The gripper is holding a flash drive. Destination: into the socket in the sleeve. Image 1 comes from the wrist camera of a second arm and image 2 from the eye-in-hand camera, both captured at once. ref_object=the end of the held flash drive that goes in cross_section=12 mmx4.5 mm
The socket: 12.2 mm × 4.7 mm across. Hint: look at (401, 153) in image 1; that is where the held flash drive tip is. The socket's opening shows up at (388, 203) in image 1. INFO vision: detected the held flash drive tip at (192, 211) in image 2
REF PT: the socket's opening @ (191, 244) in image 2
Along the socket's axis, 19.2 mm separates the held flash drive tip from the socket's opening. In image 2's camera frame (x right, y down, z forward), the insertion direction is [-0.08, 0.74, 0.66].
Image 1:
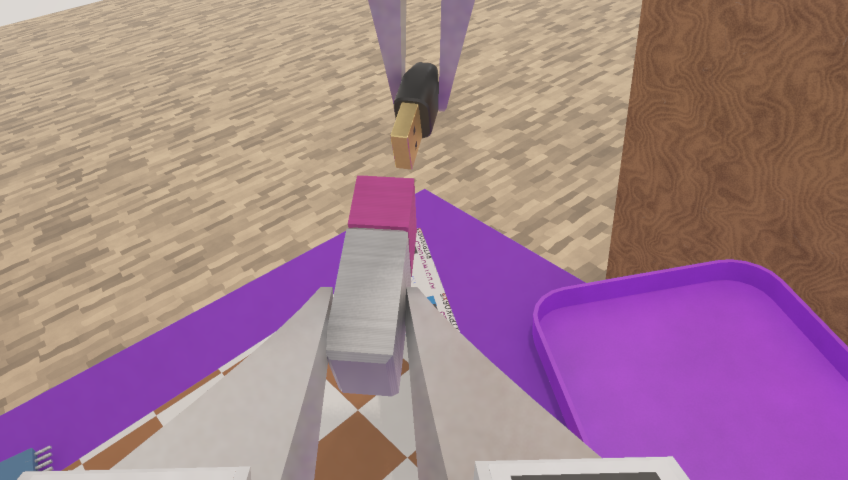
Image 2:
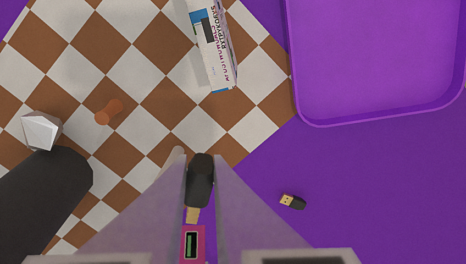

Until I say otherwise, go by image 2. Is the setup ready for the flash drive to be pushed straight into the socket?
Not yet. Tilt the flash drive's back end 8° left, pivoting on its tip. Turn it 3° counterclockwise, as seen from its back end. Shift the flash drive 0.8 mm left and 4.2 mm toward the camera. Then slide it straight in.

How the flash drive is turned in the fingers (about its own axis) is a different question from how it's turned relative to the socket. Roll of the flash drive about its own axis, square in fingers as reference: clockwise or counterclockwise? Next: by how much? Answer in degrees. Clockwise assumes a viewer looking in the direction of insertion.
3° clockwise

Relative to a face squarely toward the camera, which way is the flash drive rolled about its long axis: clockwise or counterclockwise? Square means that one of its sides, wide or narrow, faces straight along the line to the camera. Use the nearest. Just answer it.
Counterclockwise

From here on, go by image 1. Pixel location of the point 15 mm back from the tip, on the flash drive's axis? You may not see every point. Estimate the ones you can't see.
(414, 112)

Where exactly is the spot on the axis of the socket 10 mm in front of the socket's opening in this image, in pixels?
(393, 170)

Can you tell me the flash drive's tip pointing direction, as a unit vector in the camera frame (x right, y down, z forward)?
[-0.22, 0.81, -0.54]

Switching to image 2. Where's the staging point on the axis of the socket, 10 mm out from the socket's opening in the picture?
(190, 232)

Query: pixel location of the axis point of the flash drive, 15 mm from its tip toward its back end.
(197, 188)

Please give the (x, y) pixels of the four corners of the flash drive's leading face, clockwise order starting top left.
(188, 198), (199, 199), (196, 224), (185, 223)

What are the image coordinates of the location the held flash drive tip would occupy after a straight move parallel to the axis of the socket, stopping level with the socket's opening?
(192, 235)

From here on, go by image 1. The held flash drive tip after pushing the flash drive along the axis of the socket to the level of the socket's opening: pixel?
(392, 215)

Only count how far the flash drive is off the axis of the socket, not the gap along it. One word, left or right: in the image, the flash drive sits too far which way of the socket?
right

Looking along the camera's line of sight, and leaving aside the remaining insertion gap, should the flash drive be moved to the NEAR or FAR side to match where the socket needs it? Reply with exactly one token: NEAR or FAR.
NEAR
